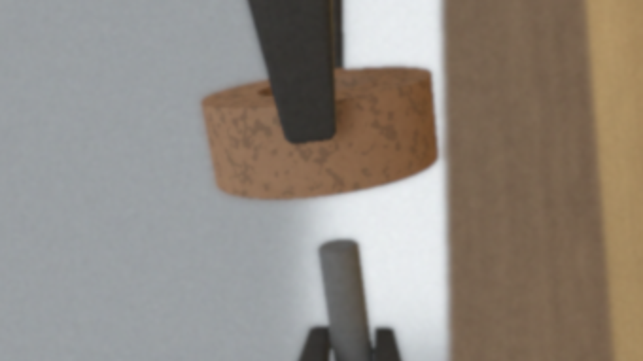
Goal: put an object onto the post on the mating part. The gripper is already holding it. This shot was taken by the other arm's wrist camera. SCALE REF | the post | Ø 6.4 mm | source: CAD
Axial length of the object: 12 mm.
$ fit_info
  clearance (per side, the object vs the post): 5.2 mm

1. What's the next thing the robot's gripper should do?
It's lined up and straight, so push it straight on.
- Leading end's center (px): (328, 169)
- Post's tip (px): (338, 243)
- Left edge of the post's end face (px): (319, 246)
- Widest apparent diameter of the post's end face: 38 px
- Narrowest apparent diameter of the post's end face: 11 px
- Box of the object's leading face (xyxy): [216, 143, 439, 200]
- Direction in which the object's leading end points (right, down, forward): [0.11, 0.92, 0.39]
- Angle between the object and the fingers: 0°
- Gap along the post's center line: 11 mm
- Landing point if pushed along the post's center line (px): (338, 240)
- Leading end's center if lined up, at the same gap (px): (328, 171)
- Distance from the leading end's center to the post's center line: 2 mm
